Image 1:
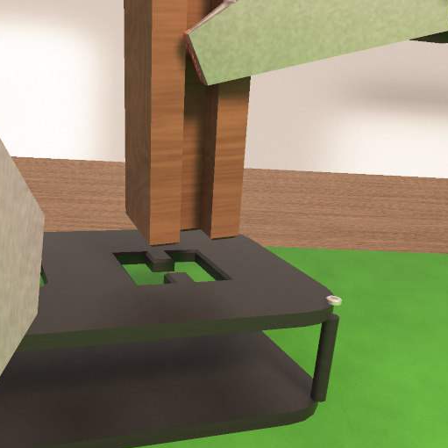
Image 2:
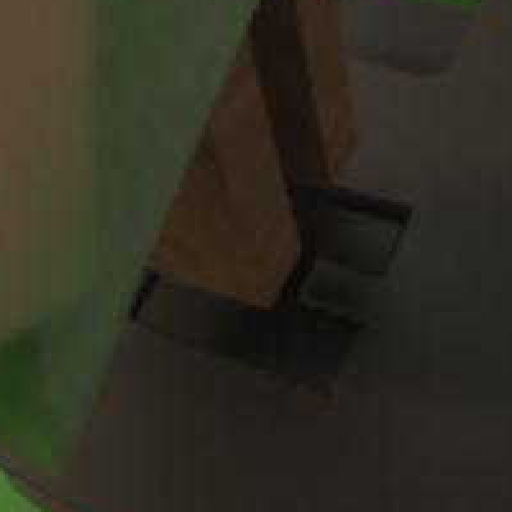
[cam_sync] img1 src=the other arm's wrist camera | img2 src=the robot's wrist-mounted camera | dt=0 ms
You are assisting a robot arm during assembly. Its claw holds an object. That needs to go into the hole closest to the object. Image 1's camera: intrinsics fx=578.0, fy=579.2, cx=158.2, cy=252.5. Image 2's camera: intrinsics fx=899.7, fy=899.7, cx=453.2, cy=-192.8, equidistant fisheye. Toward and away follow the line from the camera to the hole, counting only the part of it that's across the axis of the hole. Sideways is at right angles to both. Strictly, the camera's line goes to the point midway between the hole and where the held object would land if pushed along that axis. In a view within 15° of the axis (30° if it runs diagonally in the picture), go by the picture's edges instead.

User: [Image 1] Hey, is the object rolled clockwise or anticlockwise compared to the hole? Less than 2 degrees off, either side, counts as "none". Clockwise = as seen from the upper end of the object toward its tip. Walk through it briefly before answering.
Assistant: Across its tip, its midline runs from (140, 231) to (217, 223)
Matched to the hole, that would run from (140, 231) to (217, 223)
So it's rolled about 0°
Answer: none
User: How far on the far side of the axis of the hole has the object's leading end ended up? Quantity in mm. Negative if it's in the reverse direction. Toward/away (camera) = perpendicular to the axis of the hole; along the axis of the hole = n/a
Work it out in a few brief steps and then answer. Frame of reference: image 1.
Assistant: Image 1: tip at (179, 227), hole at (169, 265)
Image 2: tip at (218, 199), hole at (267, 263)
Let g be the gap along the axis, d the offset away from image 1's camera, and s the offset to the right in image 1
s ≈ 2.4 mm
In image 1 it looks 13.2 mm out along the axis: 0.95 g + 0.32 d = 13.2
In image 2 it looks 10.0 mm out along the axis: 0.53 g - 0.71 d - 0.46 s = 10.0
Solving: g = 15.3 mm, d = -4.2 mm
Answer: -4.2
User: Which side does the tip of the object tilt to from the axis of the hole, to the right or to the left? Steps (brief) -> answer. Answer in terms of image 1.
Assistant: Tip at (179, 227)
50 mm back along its center line: (184, 73)
If it were straight, that would be at (190, 72)
The difference has a component of 6.3 px to the left
At about 3.24 px/mm, that's 6.3 / 3.24 = 1.9 mm
Its upper end leans asin(1.9 / 50) = 2° that way, so its tip points to the right
Answer: right
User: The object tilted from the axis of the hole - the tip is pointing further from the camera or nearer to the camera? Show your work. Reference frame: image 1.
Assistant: If it were straight, the object would be seen about 75° from end-on
It's seen about 69° from end-on
Its upper end leans 75 - 69 = 6° nearer to the camera, so its tip points further from the camera
Answer: further
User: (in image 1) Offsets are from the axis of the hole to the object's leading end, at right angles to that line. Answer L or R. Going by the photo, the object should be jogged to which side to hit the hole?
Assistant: L
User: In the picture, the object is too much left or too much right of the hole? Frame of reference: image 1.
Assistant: Too much right
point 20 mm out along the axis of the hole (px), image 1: (173, 210)
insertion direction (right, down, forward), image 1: [-0.06, 0.95, 0.30]
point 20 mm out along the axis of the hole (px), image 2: (247, 185)
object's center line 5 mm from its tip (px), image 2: (210, 174)
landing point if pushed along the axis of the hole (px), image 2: (236, 257)
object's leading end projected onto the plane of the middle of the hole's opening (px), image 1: (176, 269)
